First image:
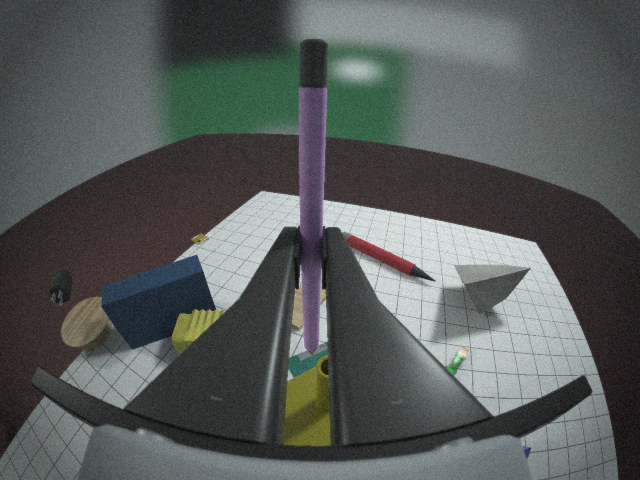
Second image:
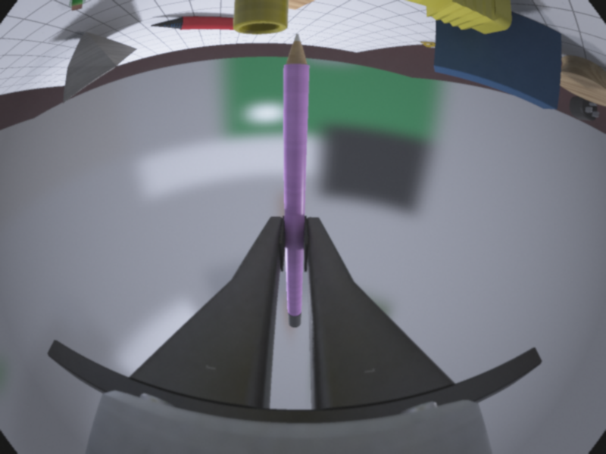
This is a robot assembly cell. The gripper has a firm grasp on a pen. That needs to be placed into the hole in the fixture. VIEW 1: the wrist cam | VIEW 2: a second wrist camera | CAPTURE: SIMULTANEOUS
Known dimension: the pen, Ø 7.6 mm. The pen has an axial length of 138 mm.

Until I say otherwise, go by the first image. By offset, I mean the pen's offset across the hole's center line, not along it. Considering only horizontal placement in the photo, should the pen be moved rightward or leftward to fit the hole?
It should be moved rightward.
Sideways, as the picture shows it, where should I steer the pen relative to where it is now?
Further right
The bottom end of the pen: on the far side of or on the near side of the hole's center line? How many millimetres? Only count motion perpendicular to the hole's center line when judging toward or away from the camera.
6.3 mm to the far side
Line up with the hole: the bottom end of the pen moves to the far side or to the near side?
Near side
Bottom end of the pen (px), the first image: (311, 355)
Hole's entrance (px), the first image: (330, 366)
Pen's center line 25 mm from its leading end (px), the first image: (311, 328)
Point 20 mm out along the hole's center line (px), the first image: (332, 346)
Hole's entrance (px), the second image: (260, 28)
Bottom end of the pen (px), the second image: (297, 33)
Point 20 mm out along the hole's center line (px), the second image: (260, 94)
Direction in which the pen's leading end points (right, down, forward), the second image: [0.02, -0.83, -0.56]
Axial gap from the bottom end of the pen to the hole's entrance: 0.1 mm
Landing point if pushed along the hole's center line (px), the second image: (297, 33)
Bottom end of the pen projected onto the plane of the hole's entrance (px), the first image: (311, 355)
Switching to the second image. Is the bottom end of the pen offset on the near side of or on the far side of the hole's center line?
Far side
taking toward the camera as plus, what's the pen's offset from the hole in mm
-5.9 mm
